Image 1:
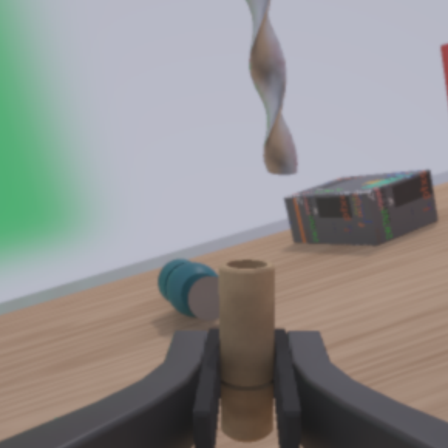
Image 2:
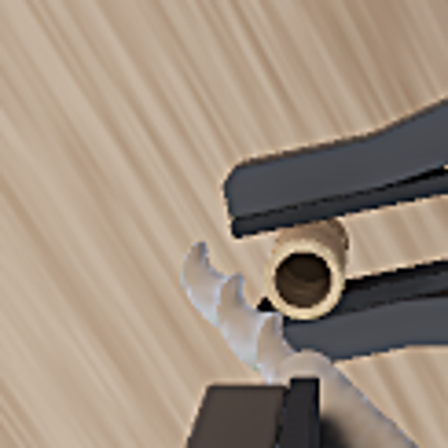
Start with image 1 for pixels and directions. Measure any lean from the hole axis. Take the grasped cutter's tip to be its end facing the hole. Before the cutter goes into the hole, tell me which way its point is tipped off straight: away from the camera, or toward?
Away

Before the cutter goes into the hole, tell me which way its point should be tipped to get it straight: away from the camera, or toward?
Toward

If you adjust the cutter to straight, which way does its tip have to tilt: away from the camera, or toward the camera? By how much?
Toward the camera, 18 degrees

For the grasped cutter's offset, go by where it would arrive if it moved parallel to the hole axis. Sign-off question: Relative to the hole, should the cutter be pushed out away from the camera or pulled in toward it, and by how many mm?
In toward the camera, 9.6 mm

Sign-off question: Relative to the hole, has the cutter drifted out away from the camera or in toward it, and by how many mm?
Out away from the camera, 9.6 mm

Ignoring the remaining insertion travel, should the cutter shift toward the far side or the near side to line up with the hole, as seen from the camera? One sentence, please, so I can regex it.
It should shift toward the near side.

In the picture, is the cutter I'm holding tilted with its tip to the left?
No

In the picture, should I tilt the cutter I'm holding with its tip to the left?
Yes

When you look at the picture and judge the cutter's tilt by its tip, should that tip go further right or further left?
The tip should go further left.

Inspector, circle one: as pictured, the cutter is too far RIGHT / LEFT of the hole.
Right
